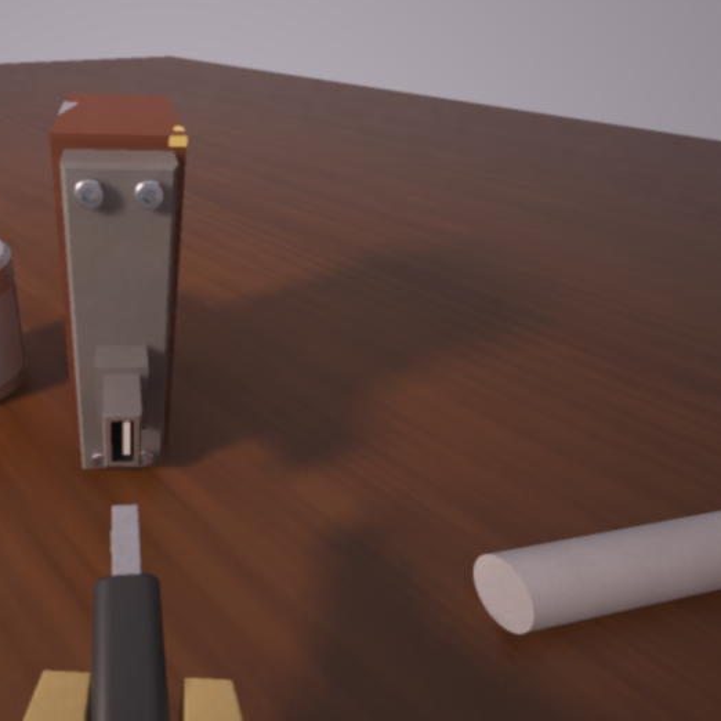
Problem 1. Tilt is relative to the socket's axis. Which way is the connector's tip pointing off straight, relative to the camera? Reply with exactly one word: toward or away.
toward
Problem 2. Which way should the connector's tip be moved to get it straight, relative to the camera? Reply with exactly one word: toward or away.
away
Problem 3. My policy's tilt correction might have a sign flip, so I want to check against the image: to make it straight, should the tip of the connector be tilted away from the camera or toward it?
The tip should be tilted away from the camera.
